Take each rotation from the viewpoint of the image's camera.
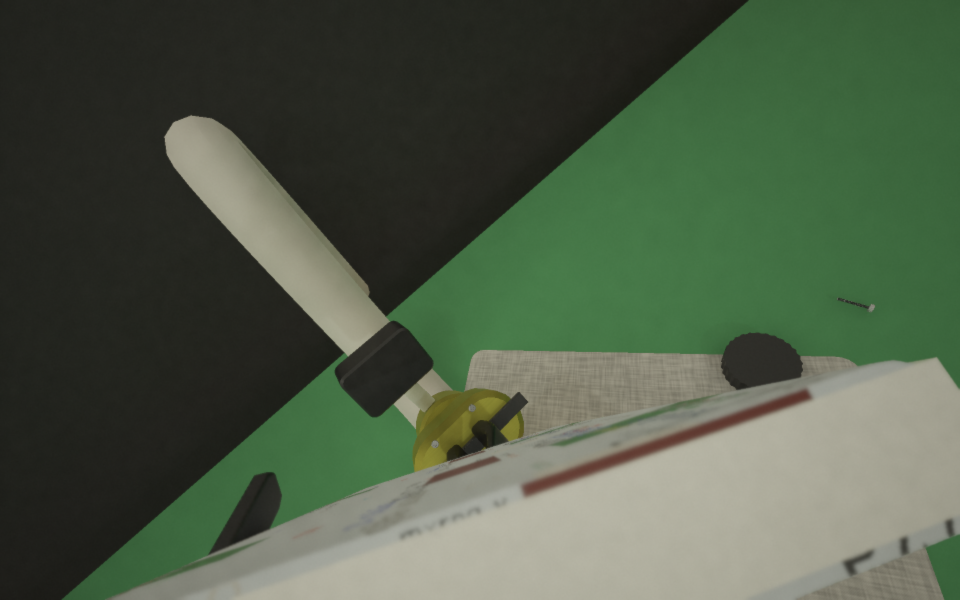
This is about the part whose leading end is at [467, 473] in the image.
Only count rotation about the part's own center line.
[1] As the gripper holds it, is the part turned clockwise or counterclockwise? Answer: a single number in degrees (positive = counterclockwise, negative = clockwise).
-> 17

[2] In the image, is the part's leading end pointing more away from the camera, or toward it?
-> Away
